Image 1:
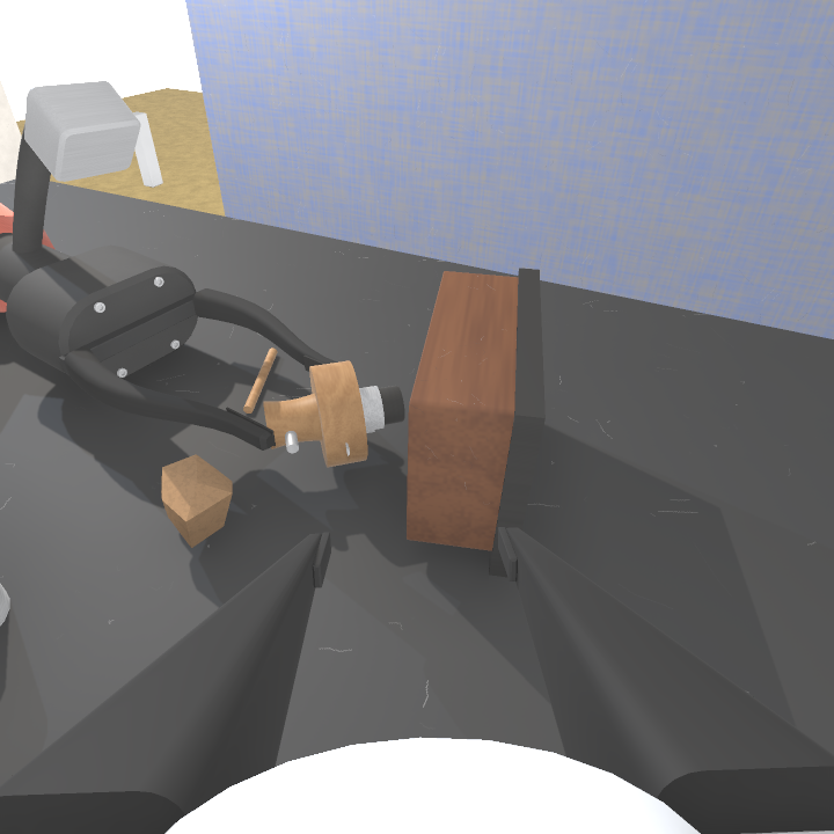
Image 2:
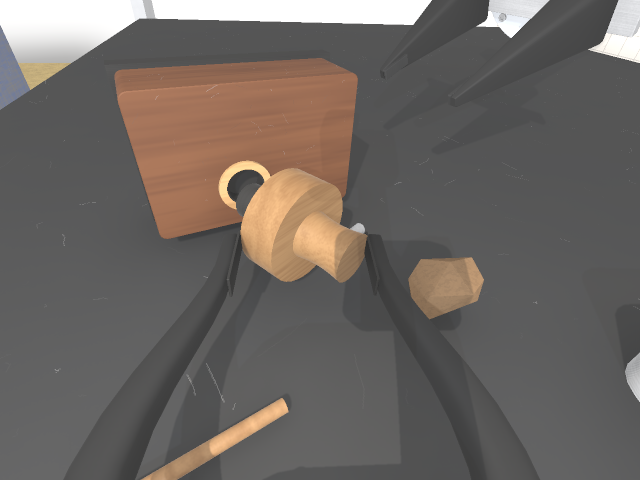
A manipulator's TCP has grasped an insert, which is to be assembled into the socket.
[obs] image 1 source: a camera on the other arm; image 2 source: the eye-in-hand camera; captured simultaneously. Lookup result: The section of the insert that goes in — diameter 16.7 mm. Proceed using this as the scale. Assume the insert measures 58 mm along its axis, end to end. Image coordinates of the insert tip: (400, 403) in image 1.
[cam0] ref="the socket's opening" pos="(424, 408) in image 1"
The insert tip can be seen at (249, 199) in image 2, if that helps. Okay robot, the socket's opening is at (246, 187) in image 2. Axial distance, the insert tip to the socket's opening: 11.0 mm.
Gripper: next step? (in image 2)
Tilt the insert's back end 22° left and 11° closer to the camera, pivoting on its tip. Shift the insert 2.0 mm right. Then slide it straight in.
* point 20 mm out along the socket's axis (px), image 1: (379, 403)
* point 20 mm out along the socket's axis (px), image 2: (259, 208)
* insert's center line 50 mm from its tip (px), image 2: (335, 248)
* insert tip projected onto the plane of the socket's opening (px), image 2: (242, 188)
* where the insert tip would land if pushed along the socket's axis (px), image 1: (424, 406)
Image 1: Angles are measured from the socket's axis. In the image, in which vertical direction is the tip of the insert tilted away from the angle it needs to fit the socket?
Up
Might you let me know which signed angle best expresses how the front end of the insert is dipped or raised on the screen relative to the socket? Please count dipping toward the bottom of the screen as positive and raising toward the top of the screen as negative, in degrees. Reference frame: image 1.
-15°
